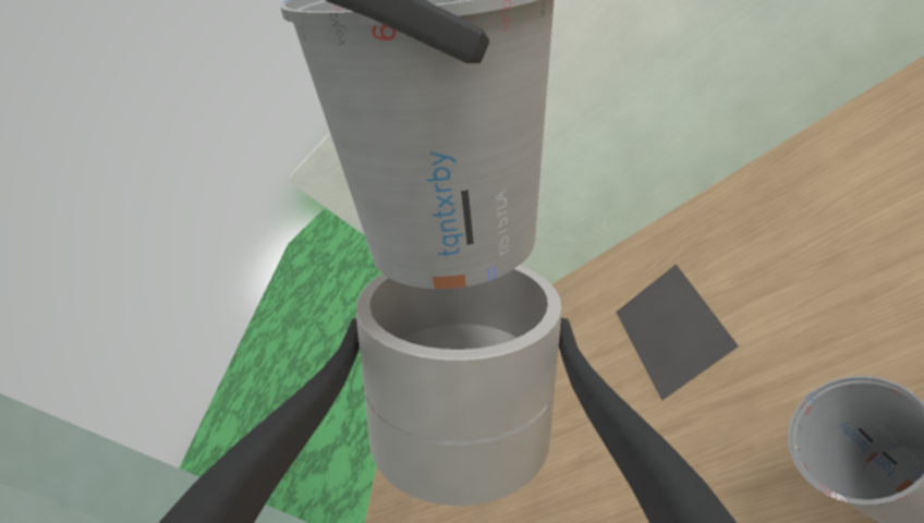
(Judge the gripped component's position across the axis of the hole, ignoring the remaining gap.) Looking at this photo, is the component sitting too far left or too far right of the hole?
It's sitting too far left.
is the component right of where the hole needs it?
no
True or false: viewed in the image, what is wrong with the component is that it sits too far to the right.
False
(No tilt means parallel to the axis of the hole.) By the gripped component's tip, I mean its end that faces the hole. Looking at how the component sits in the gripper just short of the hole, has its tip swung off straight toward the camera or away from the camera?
Its tip has swung 5.5° away from the camera.
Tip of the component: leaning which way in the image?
Right
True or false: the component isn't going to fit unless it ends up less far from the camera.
False
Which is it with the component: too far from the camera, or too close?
Too close to the camera, 3 mm.
